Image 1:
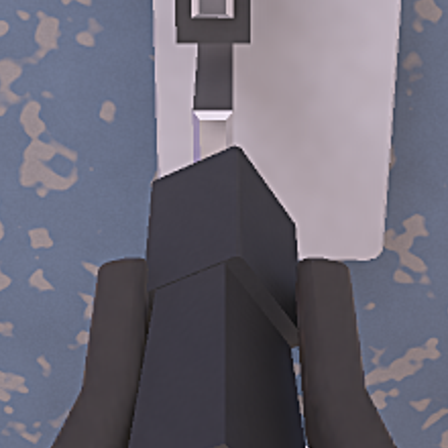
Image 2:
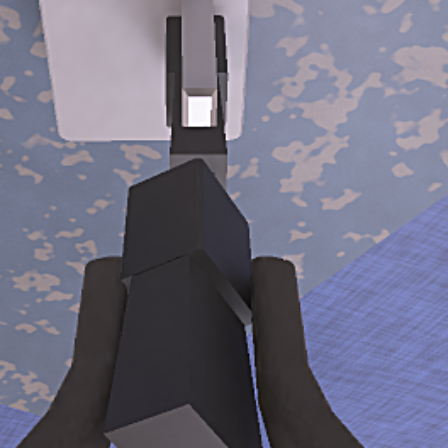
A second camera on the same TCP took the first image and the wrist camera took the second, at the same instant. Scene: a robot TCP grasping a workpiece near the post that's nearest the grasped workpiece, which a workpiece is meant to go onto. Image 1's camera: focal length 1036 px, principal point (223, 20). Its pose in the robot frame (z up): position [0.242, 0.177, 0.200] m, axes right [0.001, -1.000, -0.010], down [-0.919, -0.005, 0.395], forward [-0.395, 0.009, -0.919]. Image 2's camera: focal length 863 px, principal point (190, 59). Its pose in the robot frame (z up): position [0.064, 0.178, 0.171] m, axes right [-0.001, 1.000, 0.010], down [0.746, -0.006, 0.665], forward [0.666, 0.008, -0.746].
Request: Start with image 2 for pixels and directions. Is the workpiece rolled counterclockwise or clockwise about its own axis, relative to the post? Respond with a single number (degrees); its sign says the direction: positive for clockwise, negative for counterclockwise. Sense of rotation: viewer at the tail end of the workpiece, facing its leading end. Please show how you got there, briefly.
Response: Across its leading end, its midline runs from (153, 221) to (226, 190)
Matched to the post, that would run from (147, 206) to (231, 206)
So it's rolled about 29° counterclockwise
Answer: -29

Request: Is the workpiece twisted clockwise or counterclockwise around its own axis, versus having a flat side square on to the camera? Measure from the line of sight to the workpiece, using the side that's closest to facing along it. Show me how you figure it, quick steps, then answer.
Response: Across its leading end, its midline runs from (153, 221) to (226, 190)
Square to the camera, that would run from (147, 206) to (231, 206)
So it's rolled about 29° counterclockwise
Answer: counterclockwise

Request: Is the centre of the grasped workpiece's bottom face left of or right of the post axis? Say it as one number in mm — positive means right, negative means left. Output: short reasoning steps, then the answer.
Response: Leading end at (189, 206), post at (199, 111)
Gap along the axis ≈ 18.7 mm
Pushed straight on, it lands at (188, 118)
Its miss has a component of 11.4 px left
Scale that way ≈ 5.96 px/mm
Offset = 11.4 / 5.96 = 1.9 mm
Answer: -1.9

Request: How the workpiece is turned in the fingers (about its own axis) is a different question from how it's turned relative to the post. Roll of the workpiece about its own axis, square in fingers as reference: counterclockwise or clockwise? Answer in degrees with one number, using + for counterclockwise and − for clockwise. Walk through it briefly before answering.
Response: Across its leading end, its midline runs from (153, 221) to (226, 190)
Square in the fingers, that would run from (147, 206) to (231, 206)
So it's rolled about 29° counterclockwise
Answer: 29

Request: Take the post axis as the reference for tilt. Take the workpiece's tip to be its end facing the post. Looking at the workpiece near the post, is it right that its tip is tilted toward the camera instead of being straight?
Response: No

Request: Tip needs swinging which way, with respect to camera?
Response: Toward the camera.

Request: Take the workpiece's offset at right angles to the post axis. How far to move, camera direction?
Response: 1.6 mm toward the camera.

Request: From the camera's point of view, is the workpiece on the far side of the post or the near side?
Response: The far side
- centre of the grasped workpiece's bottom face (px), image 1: (224, 204)
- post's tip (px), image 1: (212, 141)
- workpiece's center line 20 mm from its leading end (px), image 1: (224, 327)
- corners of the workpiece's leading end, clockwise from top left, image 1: (149, 181), (238, 142), (298, 226), (212, 261)
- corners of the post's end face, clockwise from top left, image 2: (188, 96), (211, 96), (210, 126), (188, 126)
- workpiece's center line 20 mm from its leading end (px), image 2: (189, 308)
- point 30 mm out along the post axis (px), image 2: (203, 262)
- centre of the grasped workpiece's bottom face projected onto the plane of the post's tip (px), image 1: (225, 131)
